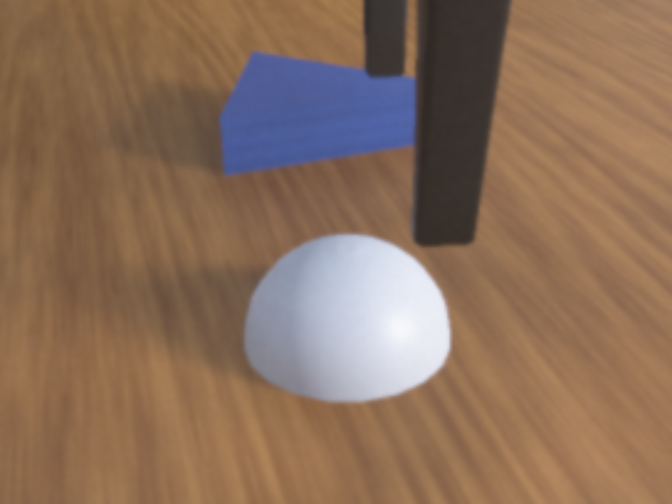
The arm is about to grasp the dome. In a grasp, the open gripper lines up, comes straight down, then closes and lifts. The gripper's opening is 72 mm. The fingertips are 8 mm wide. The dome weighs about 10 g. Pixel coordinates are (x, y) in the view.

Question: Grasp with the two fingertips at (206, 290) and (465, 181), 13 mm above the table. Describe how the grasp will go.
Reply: A finger catches its edge, and pushes it aside.
